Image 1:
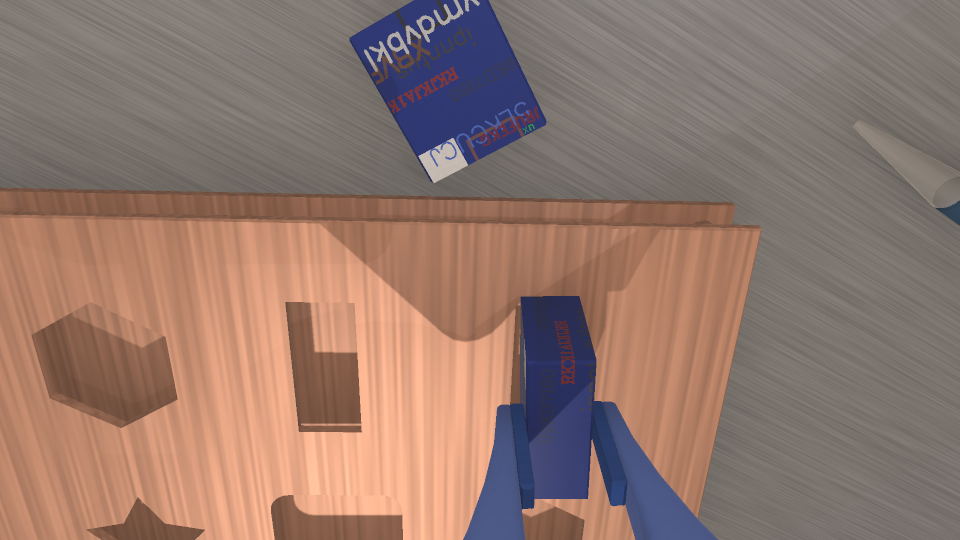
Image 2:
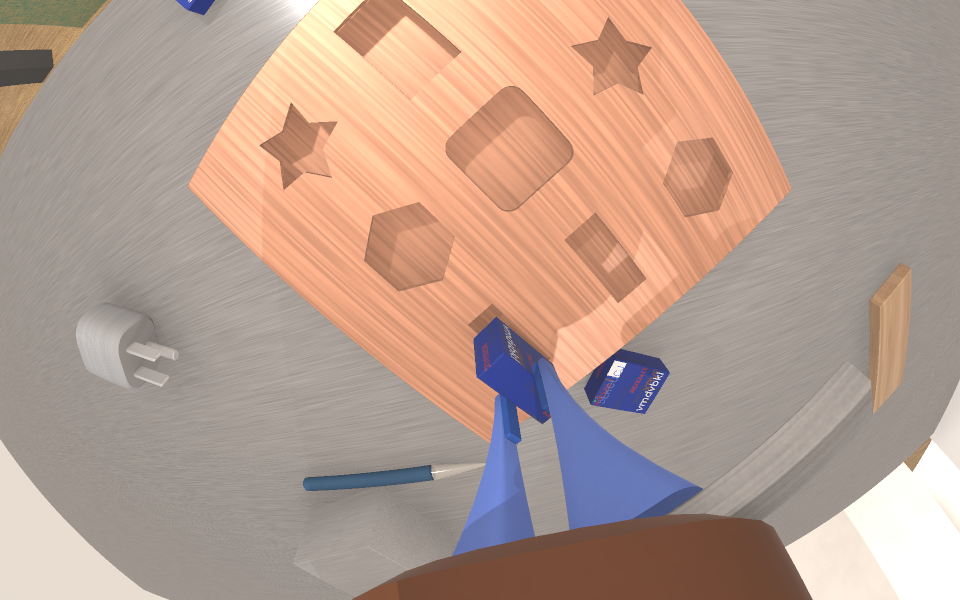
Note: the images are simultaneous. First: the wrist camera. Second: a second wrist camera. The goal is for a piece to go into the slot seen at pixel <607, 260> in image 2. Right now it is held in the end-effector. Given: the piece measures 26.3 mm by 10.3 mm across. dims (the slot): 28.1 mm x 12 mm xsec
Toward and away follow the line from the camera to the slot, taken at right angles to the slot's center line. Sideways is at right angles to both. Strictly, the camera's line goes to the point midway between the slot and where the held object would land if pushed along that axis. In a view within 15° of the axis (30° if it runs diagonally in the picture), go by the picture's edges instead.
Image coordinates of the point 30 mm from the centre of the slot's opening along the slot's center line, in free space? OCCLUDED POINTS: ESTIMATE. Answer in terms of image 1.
[285, 487]
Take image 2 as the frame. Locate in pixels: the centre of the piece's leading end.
[514, 351]
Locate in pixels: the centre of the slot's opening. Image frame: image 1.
[325, 370]
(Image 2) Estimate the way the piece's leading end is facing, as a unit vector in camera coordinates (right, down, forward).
[-0.06, -0.39, 0.92]
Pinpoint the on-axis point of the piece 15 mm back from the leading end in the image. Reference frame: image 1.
[555, 408]
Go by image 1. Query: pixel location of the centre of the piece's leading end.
[547, 359]
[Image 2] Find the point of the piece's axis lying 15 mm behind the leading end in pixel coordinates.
[521, 378]
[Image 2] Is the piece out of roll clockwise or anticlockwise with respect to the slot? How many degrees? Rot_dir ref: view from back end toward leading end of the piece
Anticlockwise, 2.8°
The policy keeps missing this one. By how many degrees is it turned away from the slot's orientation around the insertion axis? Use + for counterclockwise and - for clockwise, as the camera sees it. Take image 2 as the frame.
2.8°
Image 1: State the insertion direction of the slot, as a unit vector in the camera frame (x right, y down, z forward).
[-0.03, -0.41, 0.91]
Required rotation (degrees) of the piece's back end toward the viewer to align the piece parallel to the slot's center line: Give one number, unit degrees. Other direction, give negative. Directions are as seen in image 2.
-0.6
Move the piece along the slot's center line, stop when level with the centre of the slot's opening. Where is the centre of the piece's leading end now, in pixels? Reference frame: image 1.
[547, 358]
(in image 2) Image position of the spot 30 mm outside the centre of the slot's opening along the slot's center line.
[649, 302]
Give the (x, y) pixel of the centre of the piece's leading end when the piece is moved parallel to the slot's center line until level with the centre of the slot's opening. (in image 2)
[514, 350]
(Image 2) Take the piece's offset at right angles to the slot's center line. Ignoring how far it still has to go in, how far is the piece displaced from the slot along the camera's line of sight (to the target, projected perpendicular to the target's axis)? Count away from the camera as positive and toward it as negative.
+14 mm
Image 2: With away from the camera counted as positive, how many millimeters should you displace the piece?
-14 mm
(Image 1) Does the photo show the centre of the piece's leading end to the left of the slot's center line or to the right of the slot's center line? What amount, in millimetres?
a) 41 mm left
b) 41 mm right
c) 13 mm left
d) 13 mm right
b
